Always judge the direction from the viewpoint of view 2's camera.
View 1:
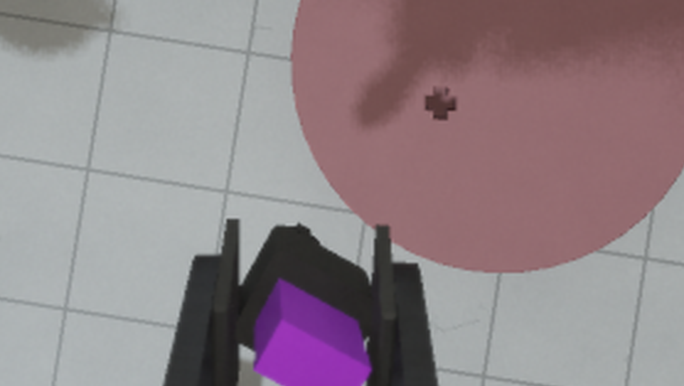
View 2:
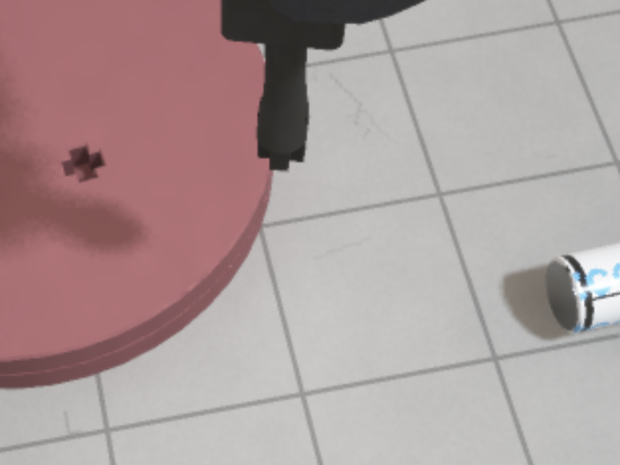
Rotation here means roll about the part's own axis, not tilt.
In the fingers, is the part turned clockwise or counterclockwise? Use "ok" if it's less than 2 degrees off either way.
Clockwise
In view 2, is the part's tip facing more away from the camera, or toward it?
Away
